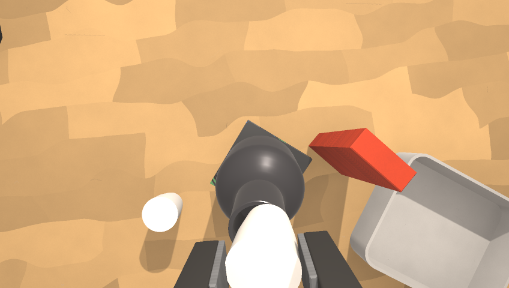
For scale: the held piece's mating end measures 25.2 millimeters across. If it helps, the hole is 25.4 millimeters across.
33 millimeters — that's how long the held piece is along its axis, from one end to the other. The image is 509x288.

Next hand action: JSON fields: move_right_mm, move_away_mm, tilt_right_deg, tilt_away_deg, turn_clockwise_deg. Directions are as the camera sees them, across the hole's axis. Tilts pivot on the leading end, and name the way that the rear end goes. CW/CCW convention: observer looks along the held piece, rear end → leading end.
{"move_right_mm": -4.5, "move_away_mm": 5.0, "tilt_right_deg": 4, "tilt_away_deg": 0, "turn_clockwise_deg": 0}
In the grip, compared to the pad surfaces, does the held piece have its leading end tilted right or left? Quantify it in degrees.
5° right
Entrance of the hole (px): x=258, y=229
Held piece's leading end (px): x=267, y=225
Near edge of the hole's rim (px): x=258, y=205
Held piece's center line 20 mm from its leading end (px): x=265, y=249
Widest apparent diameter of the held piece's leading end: 45 px
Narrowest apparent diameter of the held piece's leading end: 41 px
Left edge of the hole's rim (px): x=232, y=229
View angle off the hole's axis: 28°
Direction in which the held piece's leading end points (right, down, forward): [0.10, -0.18, 0.98]
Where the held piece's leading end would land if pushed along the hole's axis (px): x=267, y=220
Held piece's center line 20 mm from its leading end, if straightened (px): x=268, y=249
